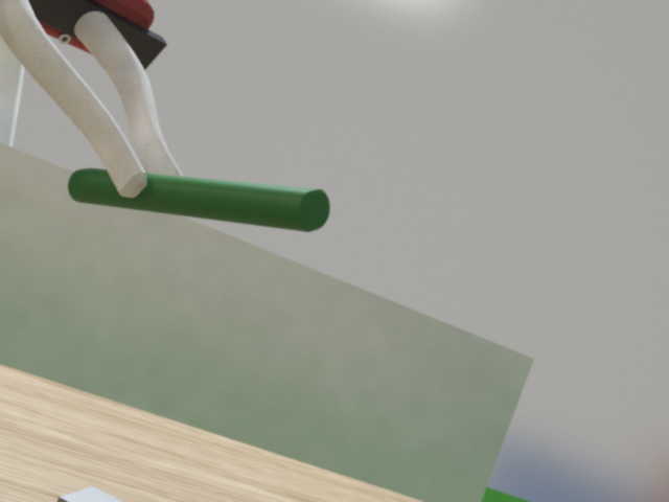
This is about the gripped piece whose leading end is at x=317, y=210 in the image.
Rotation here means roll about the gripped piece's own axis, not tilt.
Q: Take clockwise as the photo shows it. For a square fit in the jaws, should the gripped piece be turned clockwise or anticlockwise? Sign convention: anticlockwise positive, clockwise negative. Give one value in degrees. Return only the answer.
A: -18
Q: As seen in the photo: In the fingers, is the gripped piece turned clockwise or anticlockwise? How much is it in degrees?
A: 18° anticlockwise
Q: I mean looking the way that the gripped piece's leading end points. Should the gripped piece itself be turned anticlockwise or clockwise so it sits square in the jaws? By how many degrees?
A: 18° anticlockwise
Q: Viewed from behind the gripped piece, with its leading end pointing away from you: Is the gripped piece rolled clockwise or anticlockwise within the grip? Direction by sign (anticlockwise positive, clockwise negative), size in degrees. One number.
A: -18
